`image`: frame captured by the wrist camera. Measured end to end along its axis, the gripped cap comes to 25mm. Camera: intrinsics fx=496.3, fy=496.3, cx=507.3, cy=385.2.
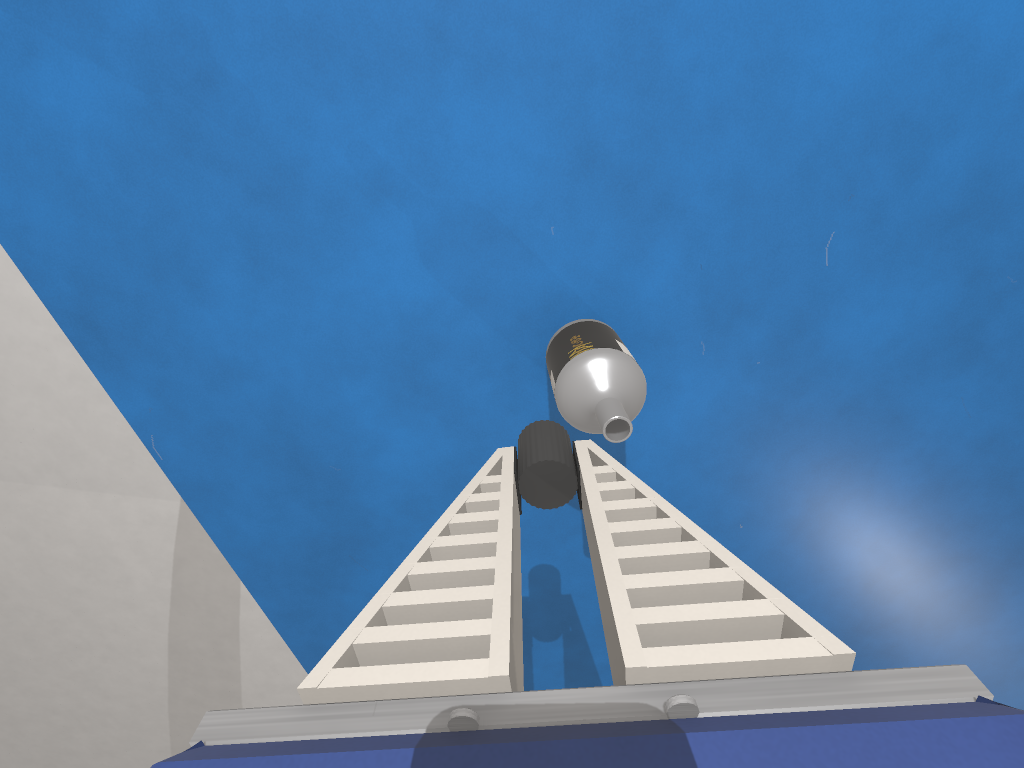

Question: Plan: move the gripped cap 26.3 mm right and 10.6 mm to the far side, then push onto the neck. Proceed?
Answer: Not yet. Tilt the gripped cap's rear end 2° right, pivoting on its leading end. Then make that move, and guide it straight on.
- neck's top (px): (617, 430)
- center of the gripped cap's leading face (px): (543, 442)
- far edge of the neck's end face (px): (621, 442)
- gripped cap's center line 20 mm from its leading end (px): (547, 476)
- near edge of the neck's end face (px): (614, 417)
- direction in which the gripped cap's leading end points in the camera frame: [0.01, -0.42, 0.91]
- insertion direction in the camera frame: [-0.02, -0.41, 0.91]
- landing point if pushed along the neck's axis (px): (541, 426)
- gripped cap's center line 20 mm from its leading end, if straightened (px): (549, 476)
